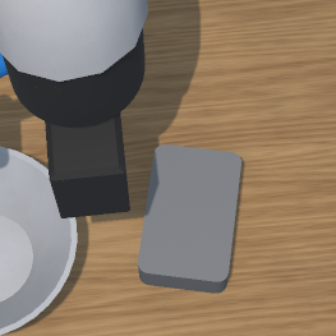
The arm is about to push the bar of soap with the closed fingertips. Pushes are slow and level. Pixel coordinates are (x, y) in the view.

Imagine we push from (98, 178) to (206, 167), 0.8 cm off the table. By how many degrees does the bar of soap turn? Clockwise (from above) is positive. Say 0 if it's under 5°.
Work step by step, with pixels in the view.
In the view, it goes mostly right.
The center of mass is at (190, 218).
The push's line passes above the center of mass.
Pushing right, above the center of mass, turns it clockwise.
Answer: 39
